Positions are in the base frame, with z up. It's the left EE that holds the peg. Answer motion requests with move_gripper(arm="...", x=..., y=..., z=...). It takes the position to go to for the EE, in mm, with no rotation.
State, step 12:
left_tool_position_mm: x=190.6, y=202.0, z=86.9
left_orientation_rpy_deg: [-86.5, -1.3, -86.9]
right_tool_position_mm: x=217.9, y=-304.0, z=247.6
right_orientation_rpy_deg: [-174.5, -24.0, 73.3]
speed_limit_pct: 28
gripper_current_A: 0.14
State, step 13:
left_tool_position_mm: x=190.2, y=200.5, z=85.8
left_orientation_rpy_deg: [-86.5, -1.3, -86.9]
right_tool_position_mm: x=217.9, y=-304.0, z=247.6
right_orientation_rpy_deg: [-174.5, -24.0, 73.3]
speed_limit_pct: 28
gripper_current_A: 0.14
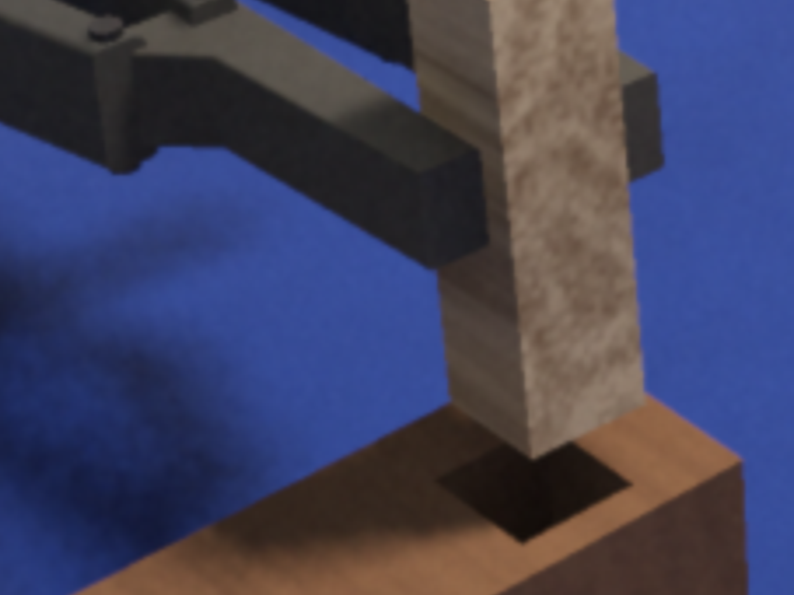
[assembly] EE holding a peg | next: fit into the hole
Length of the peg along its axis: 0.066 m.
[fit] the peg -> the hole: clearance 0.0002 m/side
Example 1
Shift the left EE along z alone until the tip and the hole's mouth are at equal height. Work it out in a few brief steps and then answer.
Now at x=190.2, y=200.5, z=85.8
Move by x=0.0, y=0.0, z=-8.7
x: 190.2 + 0.0 = 190.2
y: 200.5 + 0.0 = 200.5
z: 85.8 - 8.7 = 77.1
Final answer: move_gripper(arm="left", x=190.2, y=200.5, z=77.1)
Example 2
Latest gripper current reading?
0.14 A
